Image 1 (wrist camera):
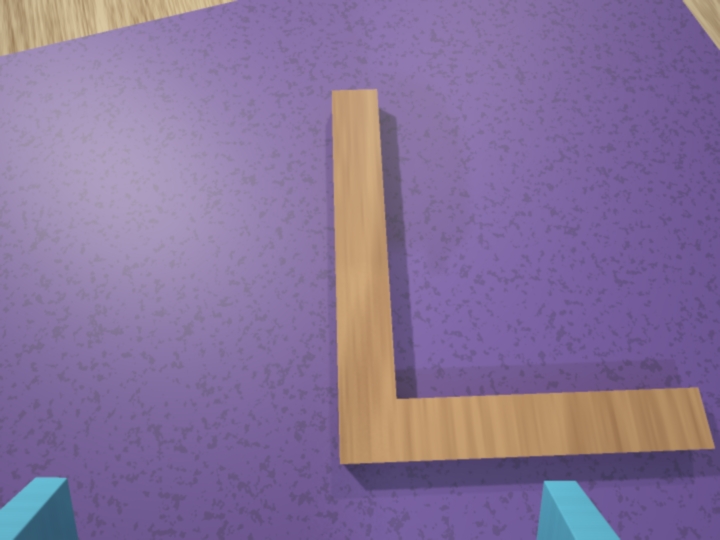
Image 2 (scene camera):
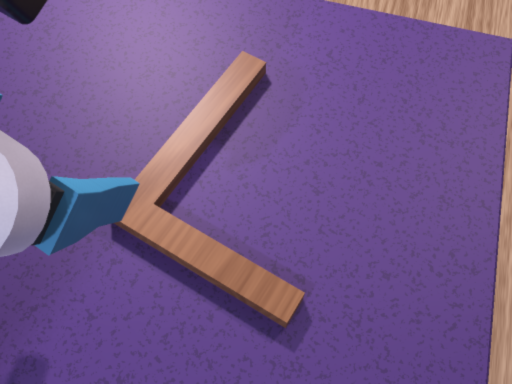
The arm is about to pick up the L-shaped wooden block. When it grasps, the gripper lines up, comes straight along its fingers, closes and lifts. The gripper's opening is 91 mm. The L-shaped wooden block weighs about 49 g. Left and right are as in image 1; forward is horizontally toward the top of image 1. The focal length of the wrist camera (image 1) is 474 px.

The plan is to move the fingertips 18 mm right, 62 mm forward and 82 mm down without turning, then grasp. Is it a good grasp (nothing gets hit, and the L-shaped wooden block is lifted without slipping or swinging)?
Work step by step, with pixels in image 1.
Open fingertips: (265, 320) and (490, 321)
Their height above the table: 13 mm
Way in: clear.
The fingers overlap it by 8 mm from their tips.
Width at the pads: 22 mm
Once gripped, the pads press on it head-on.
Weight: about 49 g
Center of mass: (431, 319)
The pads can hold that.
Answer: Yes.
